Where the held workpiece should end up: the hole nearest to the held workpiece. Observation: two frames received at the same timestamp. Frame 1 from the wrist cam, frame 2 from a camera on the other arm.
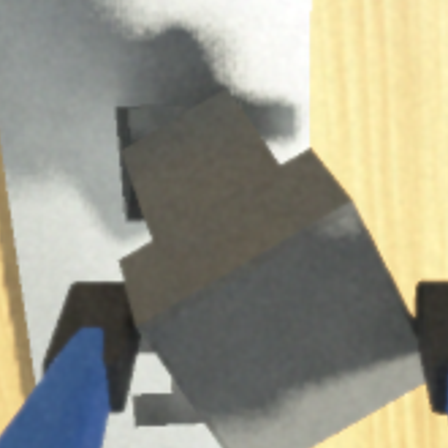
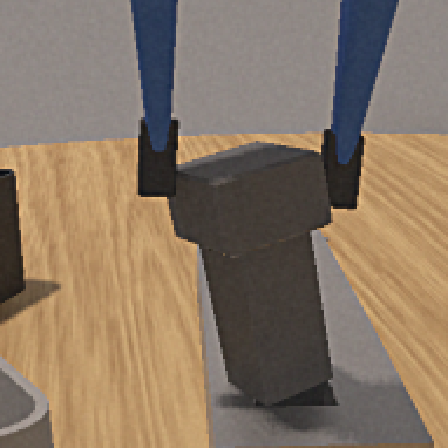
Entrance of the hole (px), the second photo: (292, 388)

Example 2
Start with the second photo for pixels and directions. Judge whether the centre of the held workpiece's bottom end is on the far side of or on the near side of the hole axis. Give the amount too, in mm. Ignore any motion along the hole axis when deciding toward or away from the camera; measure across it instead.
0.7 mm to the near side

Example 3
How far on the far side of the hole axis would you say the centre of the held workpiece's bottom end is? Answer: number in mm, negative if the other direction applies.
-0.7
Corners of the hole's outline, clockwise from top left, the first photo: (117, 108), (241, 103), (244, 215), (127, 220)
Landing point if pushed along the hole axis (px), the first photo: (202, 161)
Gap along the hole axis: 2.9 mm
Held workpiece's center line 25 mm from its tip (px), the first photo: (231, 223)

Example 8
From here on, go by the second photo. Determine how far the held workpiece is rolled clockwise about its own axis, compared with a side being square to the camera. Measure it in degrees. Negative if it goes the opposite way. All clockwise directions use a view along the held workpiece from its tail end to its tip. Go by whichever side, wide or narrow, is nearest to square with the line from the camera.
-28
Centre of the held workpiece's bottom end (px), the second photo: (279, 379)
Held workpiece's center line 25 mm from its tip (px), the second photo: (265, 301)
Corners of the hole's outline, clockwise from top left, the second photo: (250, 372), (325, 371), (337, 404), (257, 406)
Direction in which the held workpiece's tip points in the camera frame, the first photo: [-0.22, -0.45, 0.87]

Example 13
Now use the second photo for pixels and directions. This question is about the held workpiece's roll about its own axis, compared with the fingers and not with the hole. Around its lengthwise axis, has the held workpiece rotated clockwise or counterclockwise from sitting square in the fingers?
Counterclockwise

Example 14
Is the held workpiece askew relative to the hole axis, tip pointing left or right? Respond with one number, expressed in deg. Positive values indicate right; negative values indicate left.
10

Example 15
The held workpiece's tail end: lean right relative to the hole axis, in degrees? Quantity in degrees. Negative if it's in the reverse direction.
-10

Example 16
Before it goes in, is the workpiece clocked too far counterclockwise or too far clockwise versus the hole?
counterclockwise

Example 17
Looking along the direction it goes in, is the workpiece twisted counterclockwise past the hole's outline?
Yes.
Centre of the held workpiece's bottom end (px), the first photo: (202, 167)
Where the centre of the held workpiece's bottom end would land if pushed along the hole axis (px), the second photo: (279, 388)
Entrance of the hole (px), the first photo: (182, 163)

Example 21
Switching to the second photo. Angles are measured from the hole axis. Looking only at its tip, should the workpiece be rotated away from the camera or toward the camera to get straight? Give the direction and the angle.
Toward the camera, 2°

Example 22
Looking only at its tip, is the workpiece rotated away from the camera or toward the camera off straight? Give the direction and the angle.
Away from the camera, 2°
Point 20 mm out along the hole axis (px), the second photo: (294, 324)
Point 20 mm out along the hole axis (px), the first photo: (181, 209)

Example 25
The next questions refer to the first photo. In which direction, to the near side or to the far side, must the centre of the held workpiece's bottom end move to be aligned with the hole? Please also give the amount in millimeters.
0.4 mm to the far side

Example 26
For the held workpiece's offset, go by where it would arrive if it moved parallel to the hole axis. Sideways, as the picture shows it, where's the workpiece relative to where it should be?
Too far right

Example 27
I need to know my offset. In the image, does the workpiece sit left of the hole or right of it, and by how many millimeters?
Right of it, 3.9 mm

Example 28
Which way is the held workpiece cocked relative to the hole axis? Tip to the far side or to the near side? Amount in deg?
1 degree to the far side
